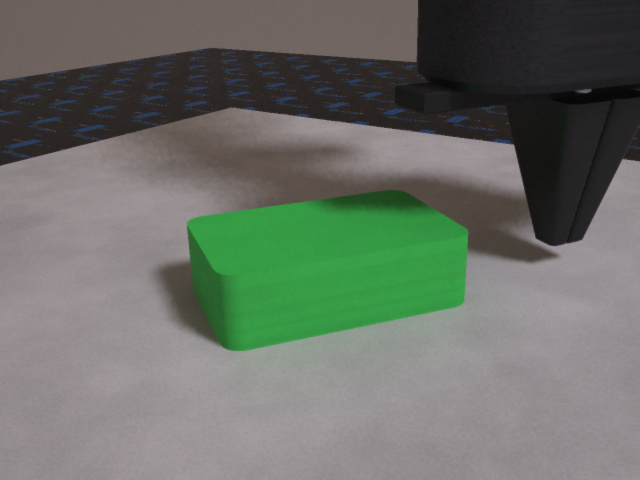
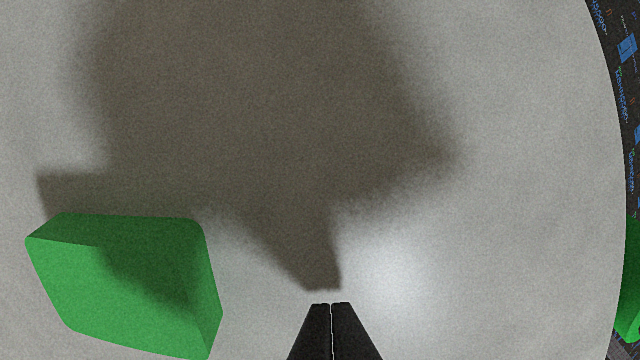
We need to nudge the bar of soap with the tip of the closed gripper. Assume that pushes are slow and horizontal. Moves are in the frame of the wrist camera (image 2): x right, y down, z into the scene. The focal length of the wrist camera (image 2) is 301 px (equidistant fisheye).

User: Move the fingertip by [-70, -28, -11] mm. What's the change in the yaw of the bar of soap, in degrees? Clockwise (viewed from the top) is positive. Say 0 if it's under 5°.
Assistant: -23

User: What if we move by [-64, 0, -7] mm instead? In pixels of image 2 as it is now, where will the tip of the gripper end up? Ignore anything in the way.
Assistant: [163, 306]

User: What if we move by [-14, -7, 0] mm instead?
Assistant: [293, 293]

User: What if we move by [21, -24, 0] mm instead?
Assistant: [389, 249]

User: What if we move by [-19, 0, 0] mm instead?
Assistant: [281, 309]
